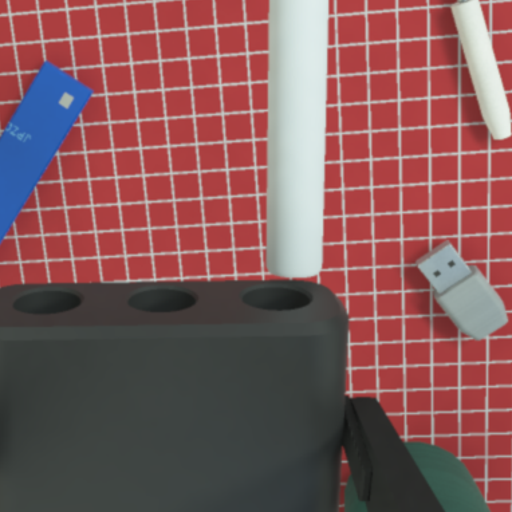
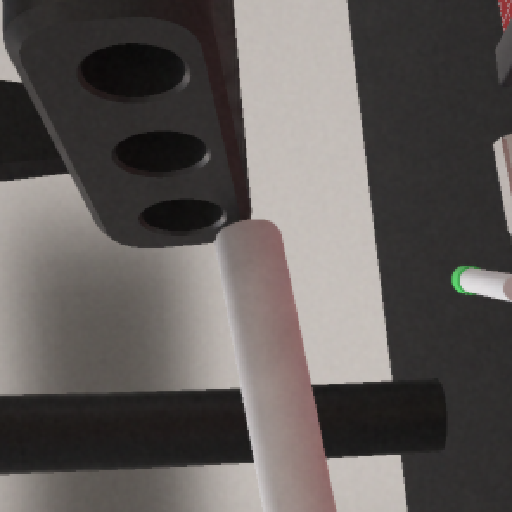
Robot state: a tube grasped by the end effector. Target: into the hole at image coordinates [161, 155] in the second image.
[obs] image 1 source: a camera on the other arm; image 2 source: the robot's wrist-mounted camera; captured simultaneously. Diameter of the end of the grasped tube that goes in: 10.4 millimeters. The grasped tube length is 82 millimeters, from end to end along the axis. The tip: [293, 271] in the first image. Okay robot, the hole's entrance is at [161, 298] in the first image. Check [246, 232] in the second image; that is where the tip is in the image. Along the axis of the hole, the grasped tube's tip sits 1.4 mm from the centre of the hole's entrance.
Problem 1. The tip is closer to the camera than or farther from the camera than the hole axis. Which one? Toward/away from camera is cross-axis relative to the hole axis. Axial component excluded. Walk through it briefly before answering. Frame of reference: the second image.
The second image: tip at [246, 232], hole at [161, 155]
The first image: tip at [293, 271], hole at [161, 298]
Let g be the gap along the axis, d the offset away from the second image's camera, and s the offset to the right in the second image
s ≈ 11.3 mm
In the second image it looks 12.1 mm out along the axis: 0.89 g + 0.46 d - 0.02 s = 12.1
In the first image it looks 24.9 mm across the axis (right is positive): 1.0 d + 0.08 s = 24.9
Solving: g = 1.4 mm, d = 24.0 mm
Answer: Farther

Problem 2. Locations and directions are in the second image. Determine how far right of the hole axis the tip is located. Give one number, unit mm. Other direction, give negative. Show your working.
Tip at [246, 232], hole at [161, 155]
Gap along the axis ≈ 1.4 mm
Pushed straight in, it lands at [246, 224]
Its miss has a component of 78.7 px right
Scale that way ≈ 6.97 px/mm
Offset = 78.7 / 6.97 = 11.3 mm
Answer: +11.3

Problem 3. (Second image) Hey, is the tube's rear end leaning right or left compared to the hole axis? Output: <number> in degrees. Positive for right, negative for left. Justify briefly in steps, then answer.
Tip at [246, 232]
30 mm back along its center line: [282, 417]
If it were straight, that would be at [262, 420]
The difference has a component of 19.3 px right
At about 6.78 px/mm, that's 19.3 / 6.78 = 2.8 mm
Its rear end leans asin(2.8 / 30) = 5° that way, so its tip points left
Answer: +5
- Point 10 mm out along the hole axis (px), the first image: [161, 245]
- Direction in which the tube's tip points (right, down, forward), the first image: [0.01, 0.98, 0.21]
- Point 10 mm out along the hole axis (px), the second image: [166, 223]
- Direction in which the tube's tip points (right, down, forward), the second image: [-0.20, -0.94, 0.26]
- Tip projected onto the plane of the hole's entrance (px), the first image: [293, 278]

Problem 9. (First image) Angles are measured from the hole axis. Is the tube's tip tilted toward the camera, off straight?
Yes.
